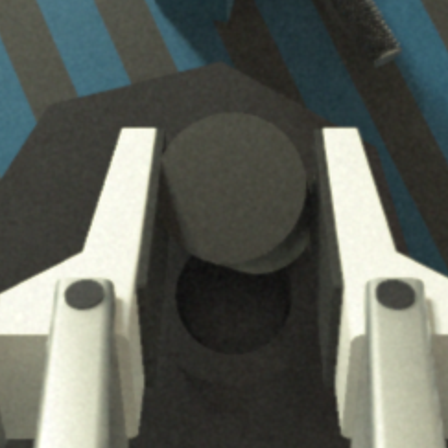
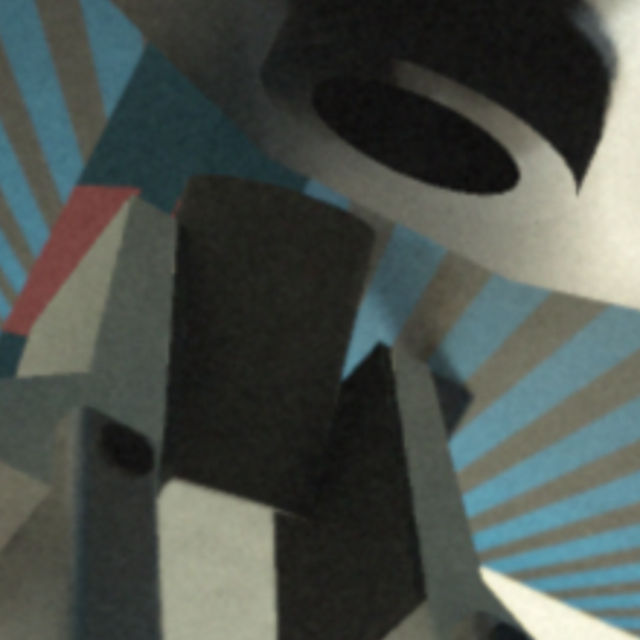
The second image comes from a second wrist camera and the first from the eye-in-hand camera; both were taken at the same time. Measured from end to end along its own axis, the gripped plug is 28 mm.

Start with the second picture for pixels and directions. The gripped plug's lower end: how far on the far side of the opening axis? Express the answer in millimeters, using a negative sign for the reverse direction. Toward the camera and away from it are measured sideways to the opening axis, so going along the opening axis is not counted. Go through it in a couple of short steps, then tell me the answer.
Leading end at (281, 210), opening at (414, 139)
Gap along the axis ≈ 8.4 mm
Pushed straight in, it lands at (316, 135)
Its miss has a component of 38.0 px away from the camera
Scale that way ≈ 3.68 px/mm
Offset = 38.0 / 3.68 = 10.3 mm
So: 10.3
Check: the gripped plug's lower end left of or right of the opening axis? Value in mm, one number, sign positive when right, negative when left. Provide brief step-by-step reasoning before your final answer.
Leading end at (281, 210), opening at (414, 139)
Gap along the axis ≈ 8.4 mm
Pushed straight in, it lands at (316, 135)
Its miss has a component of 89.5 px left
Scale that way ≈ 10.6 px/mm
Offset = 89.5 / 10.6 = 8.4 mm
So: -8.4
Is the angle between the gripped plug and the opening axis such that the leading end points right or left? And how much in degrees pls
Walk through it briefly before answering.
Leading end at (281, 210)
20 mm back along its center line: (222, 408)
If it were straight, that would be at (193, 395)
The difference has a component of 32.0 px right
At about 10.57 px/mm, that's 32.0 / 10.57 = 3.0 mm
Its tail end leans asin(3.0 / 20) = 9° that way, so its leading end points left
So: 9° left
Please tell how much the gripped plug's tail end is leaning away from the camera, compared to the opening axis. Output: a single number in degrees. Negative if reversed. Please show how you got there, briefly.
If it were straight, the gripped plug would be seen about 74° from end-on
It's seen about 78° from end-on
Its tail end leans 78 - 74 = 4° away from the camera, so its leading end points towards the camera
So: 4
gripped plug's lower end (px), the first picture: (257, 216)
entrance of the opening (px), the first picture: (233, 295)
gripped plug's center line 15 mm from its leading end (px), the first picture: (243, 201)
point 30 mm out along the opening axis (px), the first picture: (232, 282)
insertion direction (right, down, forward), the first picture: [0.00, 0.21, 0.98]
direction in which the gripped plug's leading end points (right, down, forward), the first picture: [0.16, 0.21, 0.96]
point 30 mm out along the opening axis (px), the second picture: (276, 437)
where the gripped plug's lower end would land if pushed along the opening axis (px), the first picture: (257, 223)
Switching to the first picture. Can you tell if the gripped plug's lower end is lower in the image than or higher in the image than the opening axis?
higher
